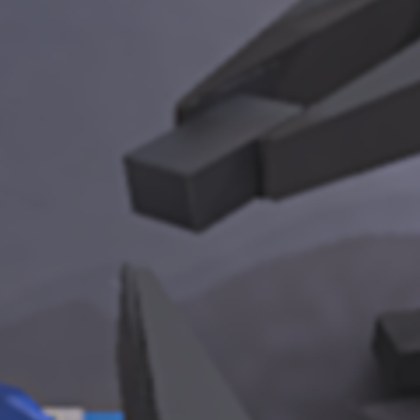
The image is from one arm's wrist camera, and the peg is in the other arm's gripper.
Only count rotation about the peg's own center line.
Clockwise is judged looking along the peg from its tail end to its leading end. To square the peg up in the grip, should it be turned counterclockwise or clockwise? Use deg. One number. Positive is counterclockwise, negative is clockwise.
7
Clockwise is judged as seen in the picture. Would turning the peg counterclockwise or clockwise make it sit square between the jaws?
Clockwise
